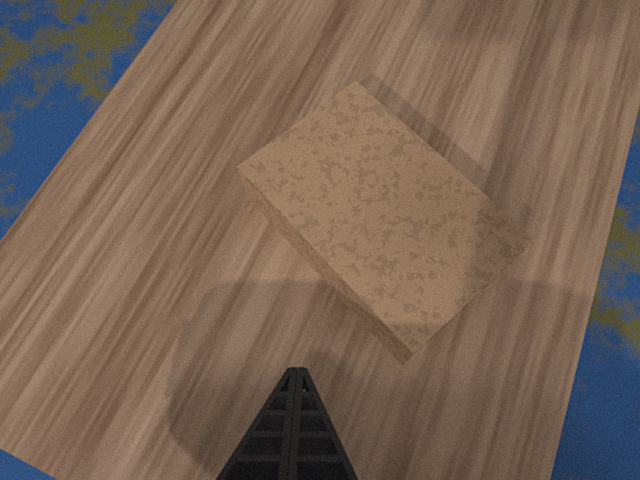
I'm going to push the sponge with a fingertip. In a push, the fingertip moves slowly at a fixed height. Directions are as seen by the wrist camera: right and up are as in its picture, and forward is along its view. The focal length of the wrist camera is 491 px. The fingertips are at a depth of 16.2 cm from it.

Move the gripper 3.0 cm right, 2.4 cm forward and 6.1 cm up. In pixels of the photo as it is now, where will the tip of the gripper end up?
[379, 196]

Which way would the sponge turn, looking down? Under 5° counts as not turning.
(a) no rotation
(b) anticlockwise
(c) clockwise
a

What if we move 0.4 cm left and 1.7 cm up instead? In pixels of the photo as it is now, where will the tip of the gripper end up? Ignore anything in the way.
[283, 321]

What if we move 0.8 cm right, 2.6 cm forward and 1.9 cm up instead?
[320, 306]

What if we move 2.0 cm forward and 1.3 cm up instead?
[299, 324]

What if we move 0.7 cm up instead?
[297, 353]
